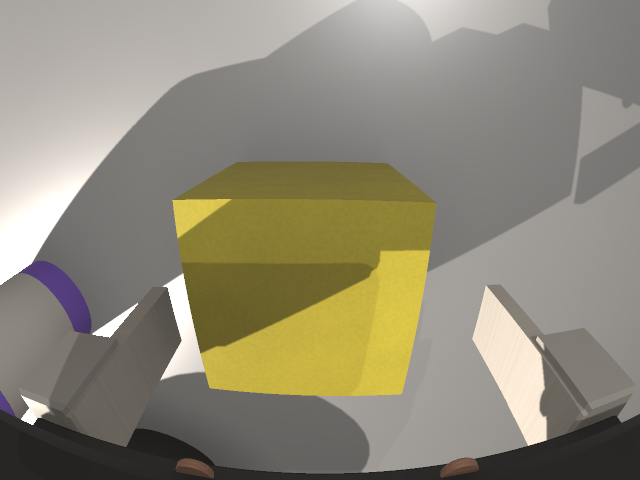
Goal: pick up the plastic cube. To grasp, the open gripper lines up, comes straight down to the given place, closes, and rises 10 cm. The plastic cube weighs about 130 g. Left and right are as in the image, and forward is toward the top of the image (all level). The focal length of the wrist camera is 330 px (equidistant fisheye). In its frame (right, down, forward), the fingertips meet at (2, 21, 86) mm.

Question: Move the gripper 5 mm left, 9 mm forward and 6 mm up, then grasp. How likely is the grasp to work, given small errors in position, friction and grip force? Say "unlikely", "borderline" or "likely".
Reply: likely

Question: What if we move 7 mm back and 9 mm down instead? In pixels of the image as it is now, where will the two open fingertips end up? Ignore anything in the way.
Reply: (190, 317) and (462, 315)

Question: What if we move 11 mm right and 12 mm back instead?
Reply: (217, 348) and (498, 341)
